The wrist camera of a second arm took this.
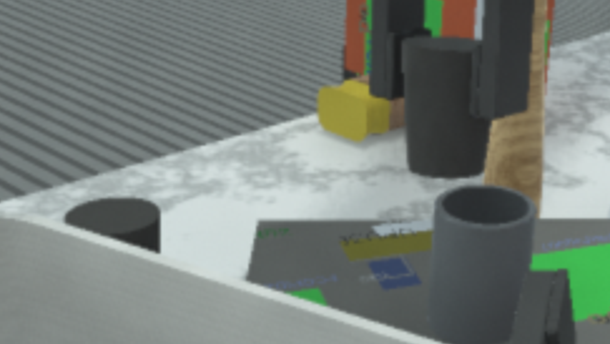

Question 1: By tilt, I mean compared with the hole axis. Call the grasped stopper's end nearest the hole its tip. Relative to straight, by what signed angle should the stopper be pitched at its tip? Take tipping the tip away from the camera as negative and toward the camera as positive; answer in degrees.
-8°
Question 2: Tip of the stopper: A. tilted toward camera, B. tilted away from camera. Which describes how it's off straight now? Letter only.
A
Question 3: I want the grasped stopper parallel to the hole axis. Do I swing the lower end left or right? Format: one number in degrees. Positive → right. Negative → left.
-1
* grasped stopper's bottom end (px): [446, 168]
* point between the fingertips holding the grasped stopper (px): [448, 103]
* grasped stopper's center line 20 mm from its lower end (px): [450, 90]
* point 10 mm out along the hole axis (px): [488, 169]
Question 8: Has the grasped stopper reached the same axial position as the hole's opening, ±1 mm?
no
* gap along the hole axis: 10.5 mm
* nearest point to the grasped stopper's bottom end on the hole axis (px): [489, 167]
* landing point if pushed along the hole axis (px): [444, 205]
